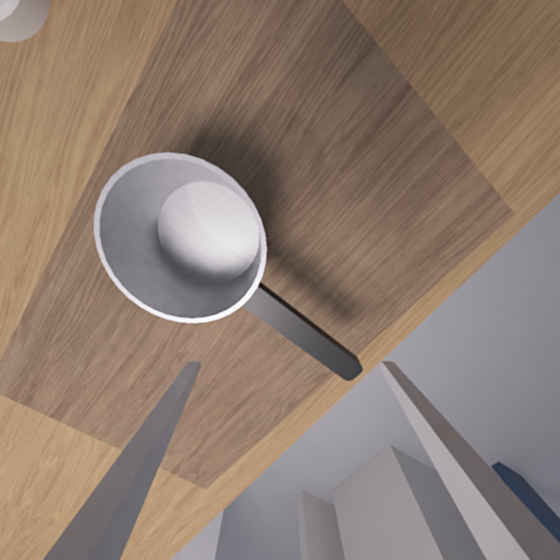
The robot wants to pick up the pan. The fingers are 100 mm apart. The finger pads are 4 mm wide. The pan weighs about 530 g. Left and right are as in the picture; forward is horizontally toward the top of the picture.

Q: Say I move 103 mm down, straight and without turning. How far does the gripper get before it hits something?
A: About 61 mm

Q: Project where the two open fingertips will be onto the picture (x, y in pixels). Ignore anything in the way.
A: [235, 292] and [334, 292]

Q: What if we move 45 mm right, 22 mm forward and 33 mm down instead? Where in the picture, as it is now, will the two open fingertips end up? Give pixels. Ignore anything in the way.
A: [280, 302] and [430, 302]

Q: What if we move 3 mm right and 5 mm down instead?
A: [208, 357] and [380, 357]
